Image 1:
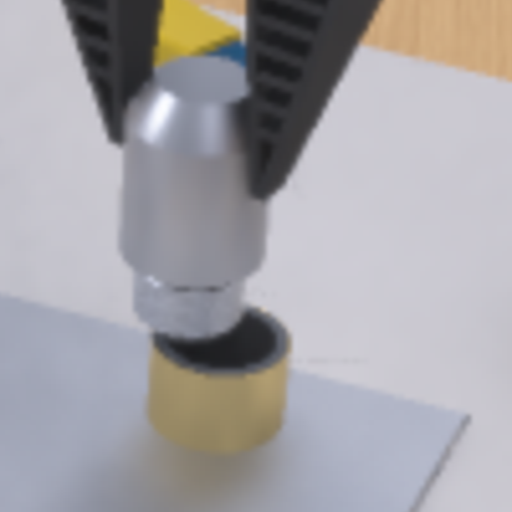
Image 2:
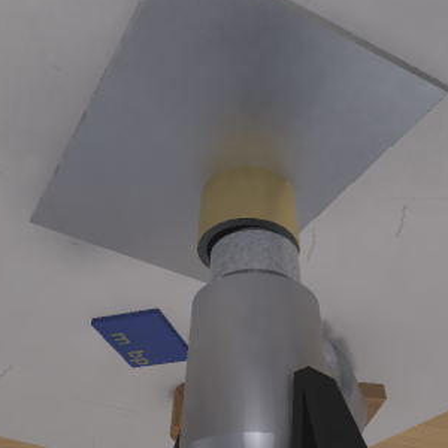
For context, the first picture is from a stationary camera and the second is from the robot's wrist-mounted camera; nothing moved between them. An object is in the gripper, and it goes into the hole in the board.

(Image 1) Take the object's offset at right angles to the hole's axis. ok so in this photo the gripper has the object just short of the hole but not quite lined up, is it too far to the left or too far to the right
too far to the left

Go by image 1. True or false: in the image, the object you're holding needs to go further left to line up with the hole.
False

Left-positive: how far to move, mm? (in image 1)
-5.9 mm
